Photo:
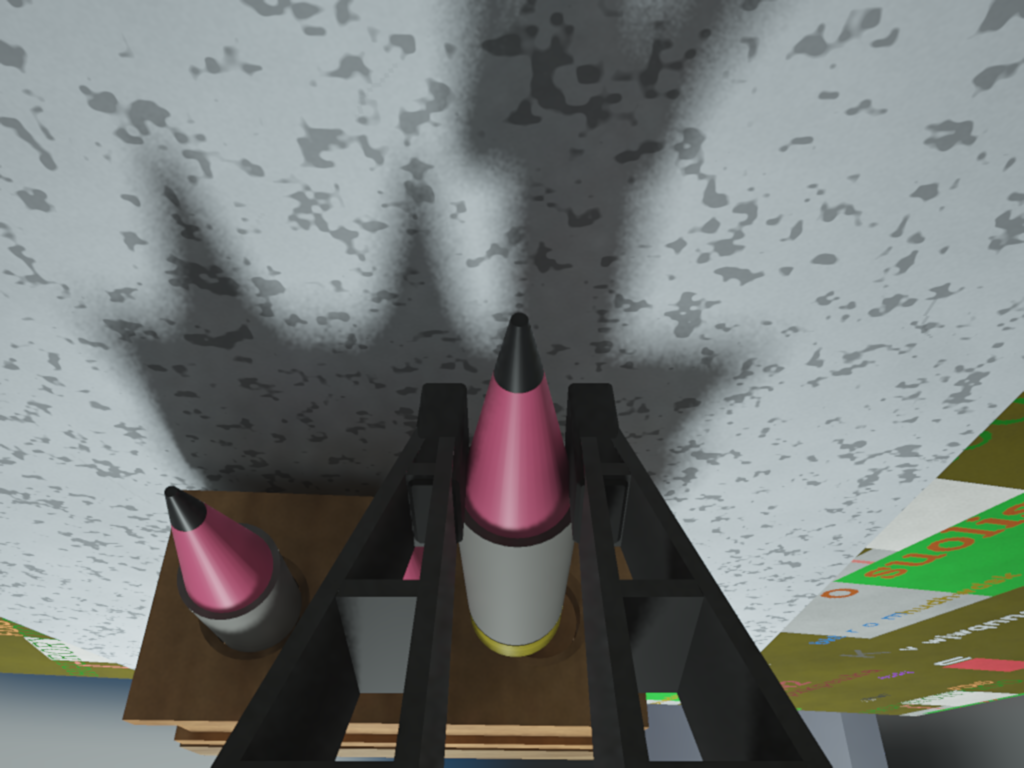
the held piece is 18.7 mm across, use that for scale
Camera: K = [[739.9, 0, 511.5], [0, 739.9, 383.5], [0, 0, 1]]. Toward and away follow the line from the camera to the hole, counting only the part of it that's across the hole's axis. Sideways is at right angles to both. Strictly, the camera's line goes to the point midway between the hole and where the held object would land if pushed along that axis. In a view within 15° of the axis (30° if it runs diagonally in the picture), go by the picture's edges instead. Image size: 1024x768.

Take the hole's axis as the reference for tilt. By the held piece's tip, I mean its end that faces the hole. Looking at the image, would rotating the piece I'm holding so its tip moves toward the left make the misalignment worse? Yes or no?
No
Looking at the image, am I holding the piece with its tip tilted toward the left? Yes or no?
No
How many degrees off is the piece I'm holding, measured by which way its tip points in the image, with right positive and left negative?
6°
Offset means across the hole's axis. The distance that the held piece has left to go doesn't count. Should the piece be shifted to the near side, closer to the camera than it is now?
No
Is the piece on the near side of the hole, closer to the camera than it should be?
Yes
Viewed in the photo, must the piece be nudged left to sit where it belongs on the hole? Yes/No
No
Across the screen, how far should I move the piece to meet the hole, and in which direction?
5 mm to the right
